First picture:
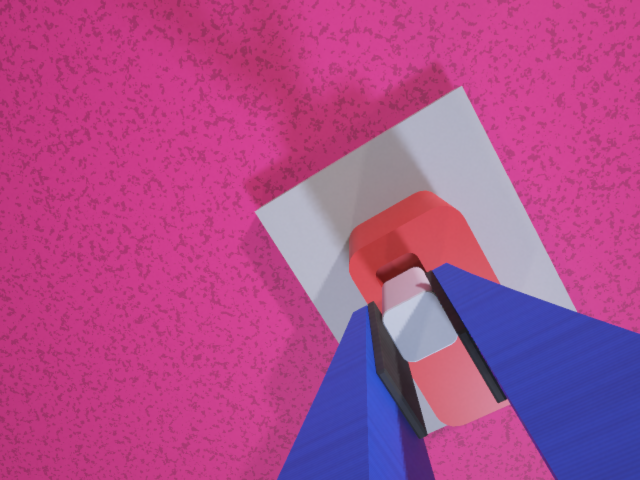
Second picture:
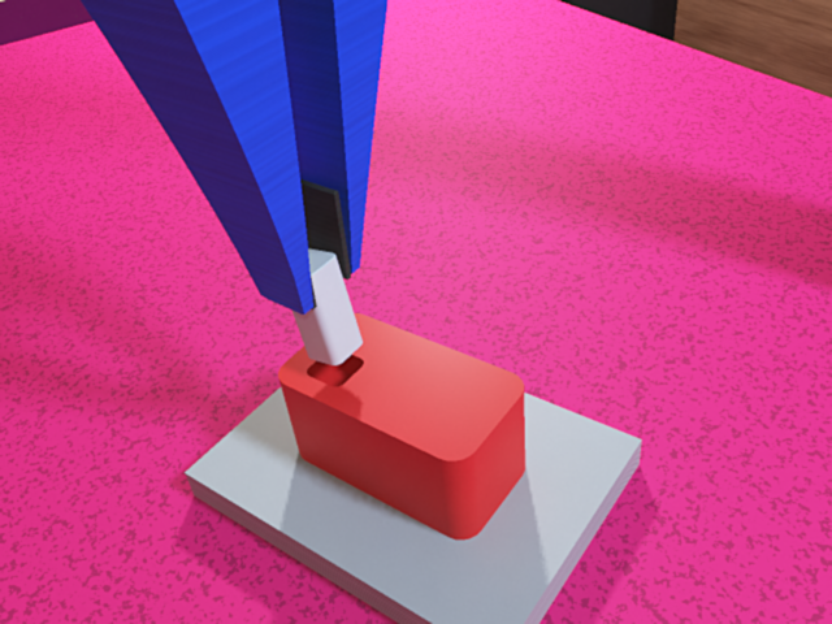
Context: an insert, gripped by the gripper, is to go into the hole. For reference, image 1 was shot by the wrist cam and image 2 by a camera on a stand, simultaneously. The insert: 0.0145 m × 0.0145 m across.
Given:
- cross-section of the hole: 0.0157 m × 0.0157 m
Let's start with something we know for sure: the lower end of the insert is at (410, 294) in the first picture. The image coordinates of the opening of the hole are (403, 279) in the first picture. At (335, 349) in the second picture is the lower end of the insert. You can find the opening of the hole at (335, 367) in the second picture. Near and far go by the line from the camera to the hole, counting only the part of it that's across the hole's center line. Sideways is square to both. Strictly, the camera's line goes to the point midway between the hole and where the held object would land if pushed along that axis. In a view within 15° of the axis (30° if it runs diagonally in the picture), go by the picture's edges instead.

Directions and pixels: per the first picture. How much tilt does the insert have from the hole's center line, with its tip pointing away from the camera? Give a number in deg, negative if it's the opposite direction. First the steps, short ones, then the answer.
If it were straight, the insert would be seen about 23° from end-on
It's seen about 14° from end-on
Its rear end leans 23 - 14 = 9° nearer to the camera, so its tip points further from the camera
=> 9
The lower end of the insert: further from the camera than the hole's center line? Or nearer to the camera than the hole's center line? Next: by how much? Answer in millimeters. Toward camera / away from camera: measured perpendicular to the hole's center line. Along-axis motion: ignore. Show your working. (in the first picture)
The first picture: tip at (410, 294), hole at (403, 279)
The second picture: tip at (335, 349), hole at (335, 367)
Let g be the gap along the axis, d the offset away from the first picture's camera, and s the offset to the right in the first picture
s ≈ 0.2 mm
In the first picture it looks 5.1 mm out along the axis: 0.35 g + 0.94 d = 5.1
In the second picture it looks 5.5 mm out along the axis: 0.75 g - 0.56 d + 0.35 s = 5.5
Solving: g = 8.8 mm, d = 2.1 mm
=> 2.1 mm further
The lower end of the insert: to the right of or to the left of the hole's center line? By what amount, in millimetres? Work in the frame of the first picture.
0.2 mm right
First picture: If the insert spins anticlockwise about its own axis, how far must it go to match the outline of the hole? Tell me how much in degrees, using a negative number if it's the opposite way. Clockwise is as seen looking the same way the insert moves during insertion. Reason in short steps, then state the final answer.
Across its tip, its midline runs from (390, 305) to (430, 283)
Matched to the hole, that would run from (389, 305) to (430, 283)
So it's rolled about 0°
=> 0
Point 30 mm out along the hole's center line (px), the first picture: (417, 317)
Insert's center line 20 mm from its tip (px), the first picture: (415, 311)
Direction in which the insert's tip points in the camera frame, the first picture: [0.14, -0.11, 0.98]
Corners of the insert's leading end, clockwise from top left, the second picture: (305, 357), (333, 332), (366, 341), (337, 367)
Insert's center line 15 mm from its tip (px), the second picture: (323, 311)
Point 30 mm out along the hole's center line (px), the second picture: (320, 296)
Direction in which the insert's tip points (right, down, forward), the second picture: [0.22, 0.82, 0.53]
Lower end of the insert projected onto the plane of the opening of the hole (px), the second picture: (339, 369)
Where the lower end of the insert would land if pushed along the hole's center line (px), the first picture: (406, 285)
